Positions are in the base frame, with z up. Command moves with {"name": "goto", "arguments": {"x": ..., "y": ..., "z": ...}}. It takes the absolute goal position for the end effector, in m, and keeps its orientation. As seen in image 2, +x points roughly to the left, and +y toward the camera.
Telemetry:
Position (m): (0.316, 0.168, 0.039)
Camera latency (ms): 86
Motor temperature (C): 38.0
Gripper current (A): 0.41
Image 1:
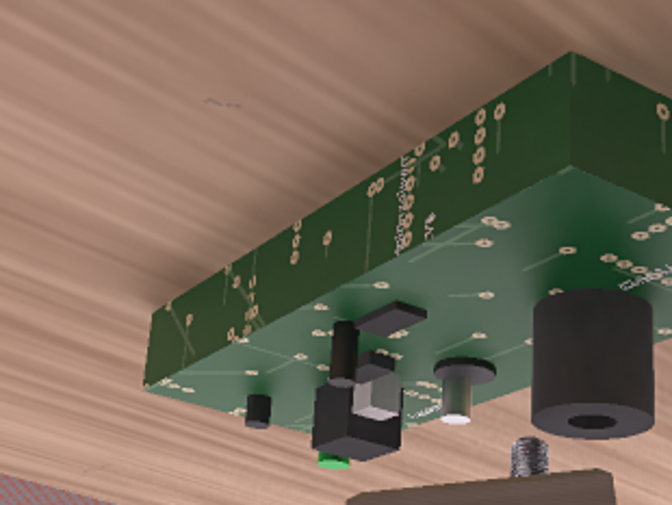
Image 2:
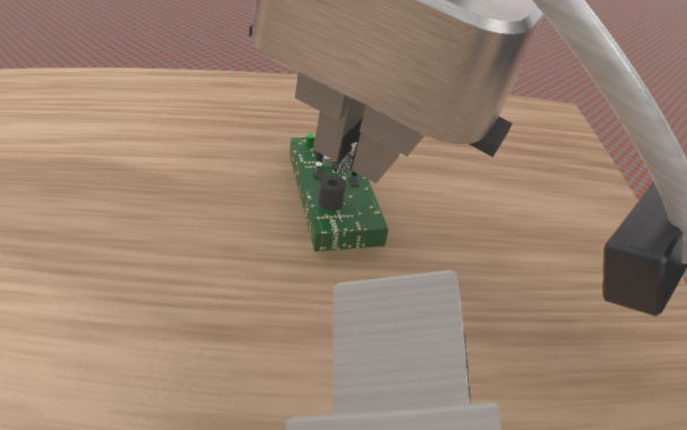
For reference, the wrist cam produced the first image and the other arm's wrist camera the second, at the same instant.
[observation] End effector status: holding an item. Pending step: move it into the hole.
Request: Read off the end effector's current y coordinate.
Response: 0.168 m
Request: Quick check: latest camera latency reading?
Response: 86 ms
